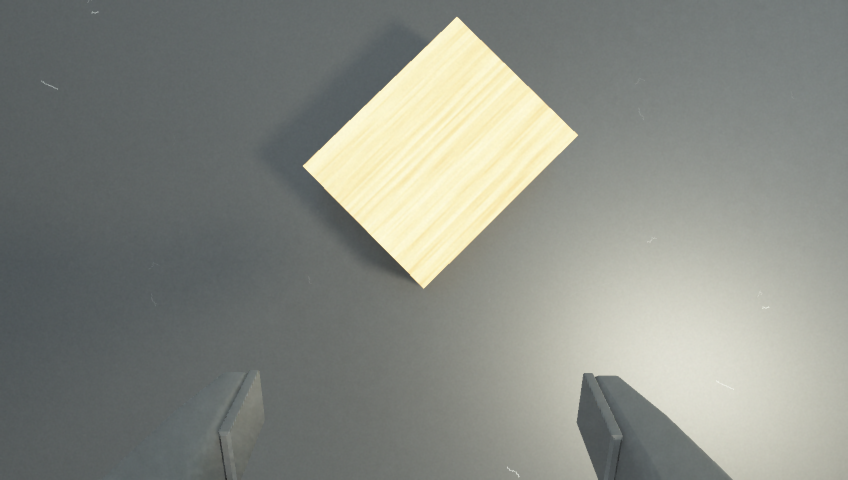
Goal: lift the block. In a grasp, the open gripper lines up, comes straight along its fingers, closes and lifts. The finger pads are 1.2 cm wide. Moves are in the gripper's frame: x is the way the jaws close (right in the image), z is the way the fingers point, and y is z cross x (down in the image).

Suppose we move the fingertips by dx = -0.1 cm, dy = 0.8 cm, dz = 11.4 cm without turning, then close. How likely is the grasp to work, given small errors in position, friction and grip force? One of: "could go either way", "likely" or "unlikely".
unlikely

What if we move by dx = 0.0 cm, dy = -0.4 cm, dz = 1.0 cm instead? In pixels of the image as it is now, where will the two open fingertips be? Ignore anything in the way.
(274, 346) and (568, 348)

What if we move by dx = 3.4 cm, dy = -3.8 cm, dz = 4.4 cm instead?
(436, 149) and (689, 152)

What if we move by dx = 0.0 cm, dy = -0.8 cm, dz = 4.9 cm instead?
(309, 256) and (535, 258)
